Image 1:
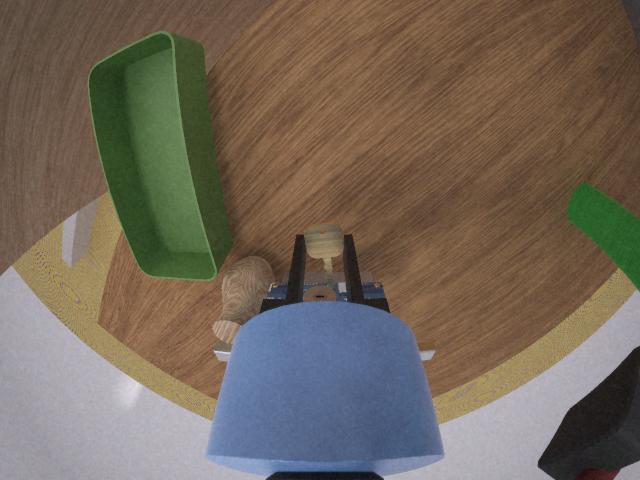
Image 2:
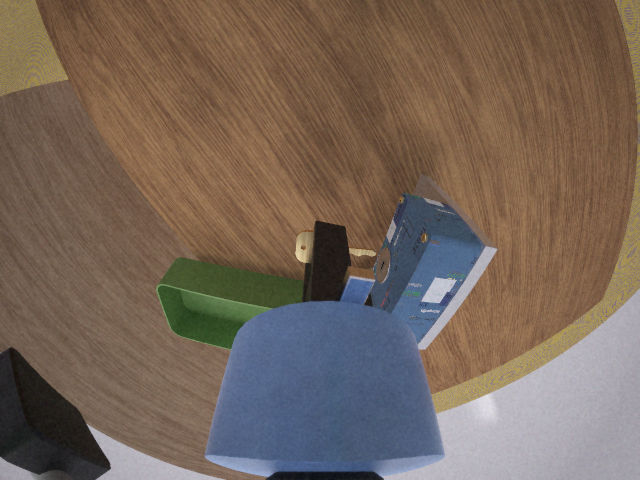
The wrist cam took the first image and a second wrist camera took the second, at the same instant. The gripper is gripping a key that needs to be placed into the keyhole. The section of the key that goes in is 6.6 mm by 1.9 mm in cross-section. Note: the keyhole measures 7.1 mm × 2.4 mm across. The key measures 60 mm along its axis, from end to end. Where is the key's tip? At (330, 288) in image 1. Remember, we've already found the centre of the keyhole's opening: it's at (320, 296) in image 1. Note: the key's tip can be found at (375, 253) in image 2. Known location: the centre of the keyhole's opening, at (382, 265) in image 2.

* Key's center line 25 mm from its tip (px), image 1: (327, 264)
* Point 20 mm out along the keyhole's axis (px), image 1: (319, 278)
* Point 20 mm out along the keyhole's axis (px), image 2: (358, 261)
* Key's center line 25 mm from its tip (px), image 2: (342, 250)
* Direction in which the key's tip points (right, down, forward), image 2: [0.99, 0.10, 0.03]
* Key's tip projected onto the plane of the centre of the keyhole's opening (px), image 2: (386, 255)
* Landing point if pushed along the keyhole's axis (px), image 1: (330, 296)
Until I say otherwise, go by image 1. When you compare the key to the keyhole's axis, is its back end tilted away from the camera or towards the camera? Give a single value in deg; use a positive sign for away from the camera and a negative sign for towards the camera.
1.1
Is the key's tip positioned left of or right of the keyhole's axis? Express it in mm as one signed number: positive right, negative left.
9
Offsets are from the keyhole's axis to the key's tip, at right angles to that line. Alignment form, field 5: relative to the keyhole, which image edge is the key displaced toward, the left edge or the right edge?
Right edge
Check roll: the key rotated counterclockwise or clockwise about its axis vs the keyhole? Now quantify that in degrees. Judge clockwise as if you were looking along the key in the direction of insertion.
Unclear from this view: somewhere between 22.0° clockwise and 21.0° counterclockwise. I'd look again from closer, or from another side.
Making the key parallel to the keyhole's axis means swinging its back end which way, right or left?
Right
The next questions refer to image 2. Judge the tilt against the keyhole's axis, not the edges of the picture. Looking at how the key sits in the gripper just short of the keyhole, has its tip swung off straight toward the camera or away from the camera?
Its tip has swung 3.8° toward the camera.
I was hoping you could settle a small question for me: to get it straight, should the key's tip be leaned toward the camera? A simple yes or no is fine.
No
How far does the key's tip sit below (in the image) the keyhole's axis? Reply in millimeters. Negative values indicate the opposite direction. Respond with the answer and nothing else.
-8
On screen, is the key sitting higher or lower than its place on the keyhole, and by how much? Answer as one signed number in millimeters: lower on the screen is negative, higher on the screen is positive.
+8 mm
